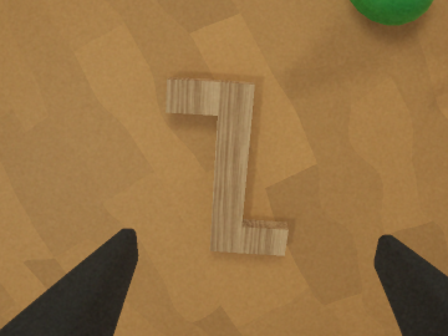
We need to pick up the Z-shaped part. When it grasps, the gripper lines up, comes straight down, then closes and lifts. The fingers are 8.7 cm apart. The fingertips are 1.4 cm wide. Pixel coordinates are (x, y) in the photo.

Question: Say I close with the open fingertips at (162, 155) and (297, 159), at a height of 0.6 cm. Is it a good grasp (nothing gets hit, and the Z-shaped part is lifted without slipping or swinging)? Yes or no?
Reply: Yes
